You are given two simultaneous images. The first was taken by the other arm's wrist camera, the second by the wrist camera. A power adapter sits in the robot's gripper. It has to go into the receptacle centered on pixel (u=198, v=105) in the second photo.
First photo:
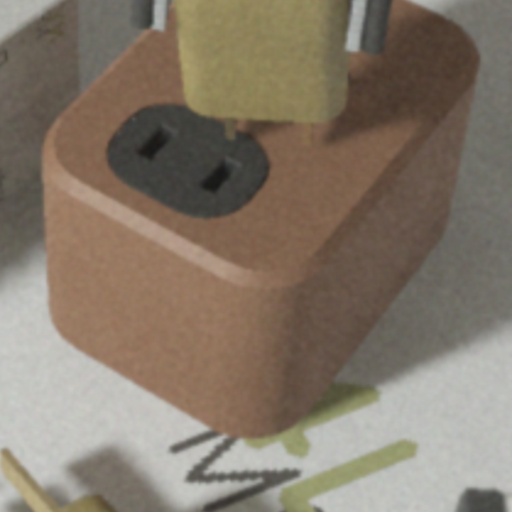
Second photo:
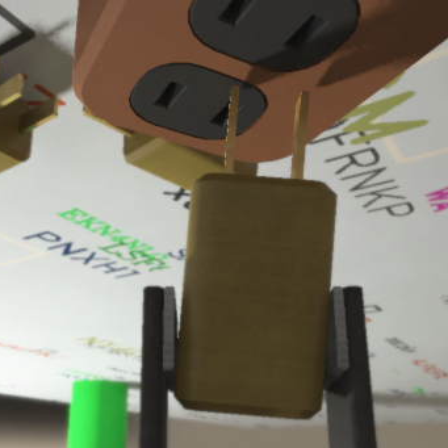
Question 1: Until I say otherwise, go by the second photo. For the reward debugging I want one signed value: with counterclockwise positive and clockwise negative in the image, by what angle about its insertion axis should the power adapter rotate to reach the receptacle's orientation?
-28°

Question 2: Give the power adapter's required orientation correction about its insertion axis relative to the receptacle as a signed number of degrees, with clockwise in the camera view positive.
28°

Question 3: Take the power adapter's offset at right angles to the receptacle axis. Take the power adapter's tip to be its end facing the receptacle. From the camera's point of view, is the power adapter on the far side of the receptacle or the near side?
The near side

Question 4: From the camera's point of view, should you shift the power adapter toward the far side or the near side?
The far side

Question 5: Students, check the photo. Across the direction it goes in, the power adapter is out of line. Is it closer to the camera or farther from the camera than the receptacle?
Closer

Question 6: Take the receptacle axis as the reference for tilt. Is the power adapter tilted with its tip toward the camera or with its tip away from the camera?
It's tilted 12° with its tip toward the camera.

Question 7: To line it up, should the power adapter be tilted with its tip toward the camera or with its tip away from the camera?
Tilt it 12° with its tip away from the camera.

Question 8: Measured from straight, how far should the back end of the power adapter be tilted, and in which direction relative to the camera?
12°, toward the camera

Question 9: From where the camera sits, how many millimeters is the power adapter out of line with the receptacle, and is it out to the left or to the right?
13 mm, to the right

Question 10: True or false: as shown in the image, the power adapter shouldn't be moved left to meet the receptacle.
False

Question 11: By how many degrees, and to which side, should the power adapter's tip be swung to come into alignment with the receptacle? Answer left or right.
4 degrees, left
